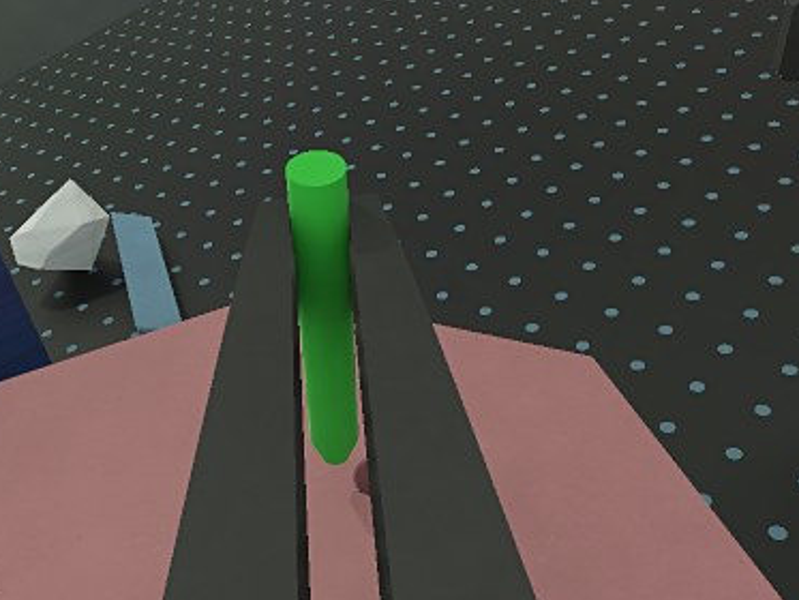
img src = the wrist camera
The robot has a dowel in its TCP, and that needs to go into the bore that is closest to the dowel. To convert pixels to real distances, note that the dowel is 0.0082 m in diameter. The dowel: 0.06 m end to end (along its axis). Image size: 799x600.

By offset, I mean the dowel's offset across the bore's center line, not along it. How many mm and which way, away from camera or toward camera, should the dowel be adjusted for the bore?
1.8 mm toward the camera.
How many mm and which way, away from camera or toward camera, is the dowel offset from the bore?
1.8 mm away from the camera.
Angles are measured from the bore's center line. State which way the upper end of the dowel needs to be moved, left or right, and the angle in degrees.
Left, 8.7 degrees
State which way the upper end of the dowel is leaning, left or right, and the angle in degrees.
Right, 8.7 degrees
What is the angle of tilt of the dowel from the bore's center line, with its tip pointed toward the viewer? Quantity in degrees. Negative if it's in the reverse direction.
-7.2
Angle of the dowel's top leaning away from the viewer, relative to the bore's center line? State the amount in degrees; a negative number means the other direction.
-7.2
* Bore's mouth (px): x=379, y=474
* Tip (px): x=335, y=453
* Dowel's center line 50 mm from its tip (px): x=319, y=225
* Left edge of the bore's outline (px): x=354, y=481
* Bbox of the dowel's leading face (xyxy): [321, 441, 349, 465]
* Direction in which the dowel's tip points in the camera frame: [0.09, 0.81, 0.57]
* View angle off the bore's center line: 43.1°
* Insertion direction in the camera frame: [0.25, 0.84, 0.47]
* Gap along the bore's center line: 5.8 mm
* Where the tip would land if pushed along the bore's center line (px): x=342, y=477
